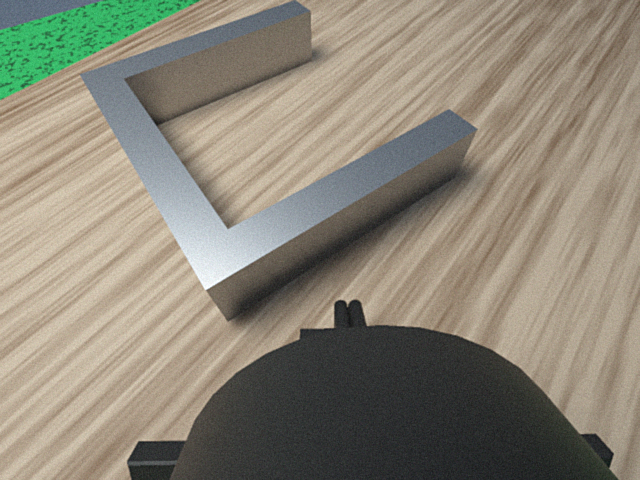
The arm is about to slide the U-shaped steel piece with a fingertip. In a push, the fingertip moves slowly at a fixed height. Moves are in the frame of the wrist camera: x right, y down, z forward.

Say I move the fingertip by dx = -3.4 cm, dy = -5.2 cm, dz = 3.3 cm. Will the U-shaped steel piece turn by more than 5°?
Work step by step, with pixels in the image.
The push goes from (347, 323) to (269, 195).
In the image, it goes mostly up.
The center of mass is at (239, 140). Projected to the push's height, it's at (237, 133).
The push's line passes through the center of mass.
Pushing up, through the center of mass, slides it with almost no turn.
Answer: No
